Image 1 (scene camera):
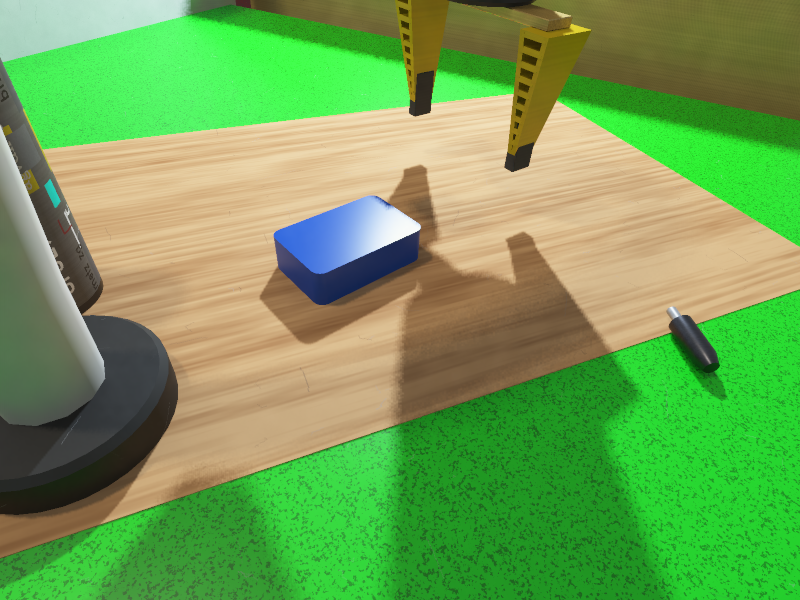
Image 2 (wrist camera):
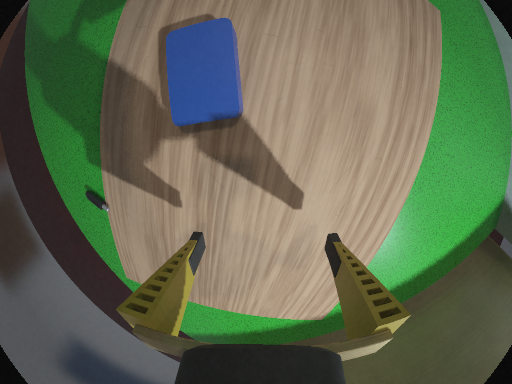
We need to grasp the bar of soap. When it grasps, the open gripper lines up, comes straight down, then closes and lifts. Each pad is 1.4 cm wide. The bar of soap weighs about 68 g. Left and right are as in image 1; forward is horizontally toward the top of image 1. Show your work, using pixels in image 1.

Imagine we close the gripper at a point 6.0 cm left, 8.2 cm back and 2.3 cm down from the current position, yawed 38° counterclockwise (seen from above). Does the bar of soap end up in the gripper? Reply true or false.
Open fingertips: [309, 207] and [454, 236]
Their height above the table: 1.0 cm
Way in: clear.
The fingers overlap it by 1.2 cm from their tips.
They meet a corner or a slope.
That's too steep for friction to hold.
Answer: false
